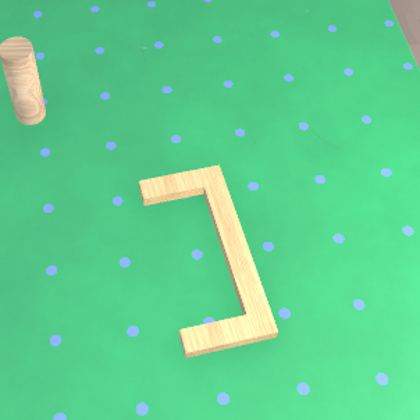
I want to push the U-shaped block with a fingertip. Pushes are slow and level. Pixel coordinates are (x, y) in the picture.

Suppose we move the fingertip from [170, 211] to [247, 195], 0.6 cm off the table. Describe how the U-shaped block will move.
It slides, and turns clockwise by about 20° (seen from above).
